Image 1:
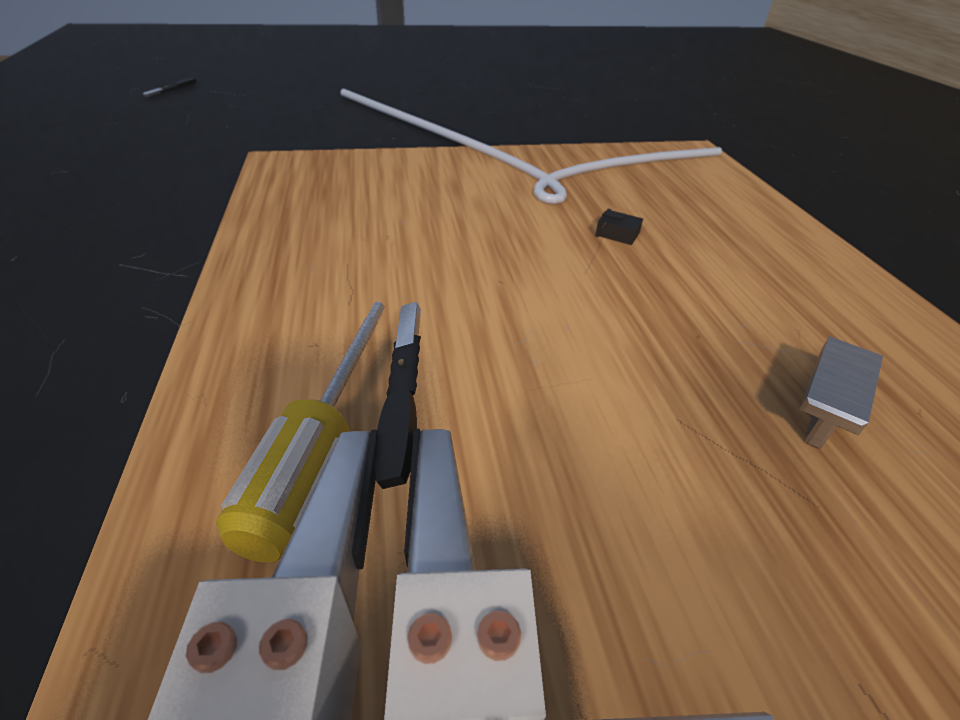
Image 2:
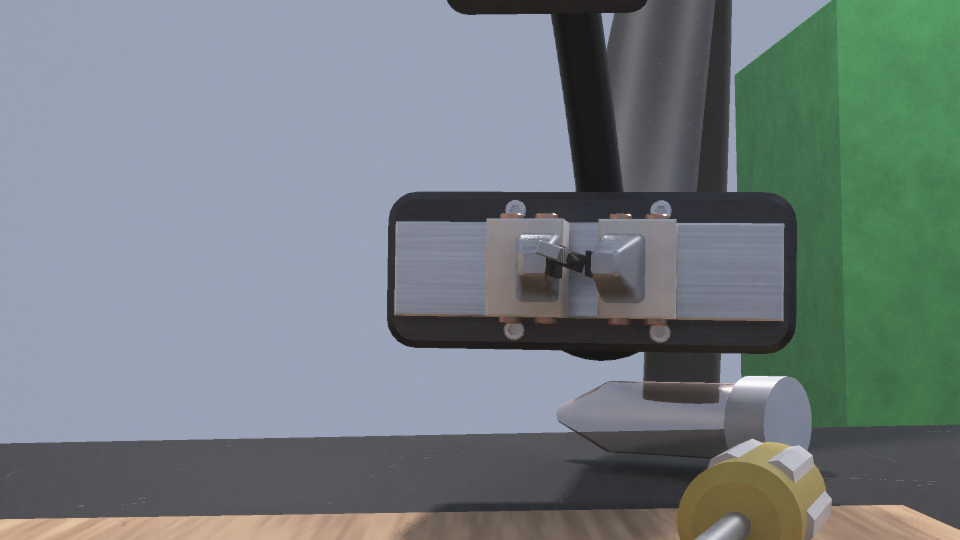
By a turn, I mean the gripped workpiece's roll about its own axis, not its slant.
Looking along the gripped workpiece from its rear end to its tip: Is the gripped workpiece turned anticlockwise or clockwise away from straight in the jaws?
anticlockwise

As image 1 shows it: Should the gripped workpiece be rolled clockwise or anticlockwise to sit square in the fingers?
clockwise

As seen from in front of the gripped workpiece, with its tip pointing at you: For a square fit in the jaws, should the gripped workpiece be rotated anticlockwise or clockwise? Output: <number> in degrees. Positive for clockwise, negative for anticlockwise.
-18.6

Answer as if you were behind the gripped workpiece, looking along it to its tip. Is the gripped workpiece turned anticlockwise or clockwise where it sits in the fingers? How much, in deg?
18.6° anticlockwise
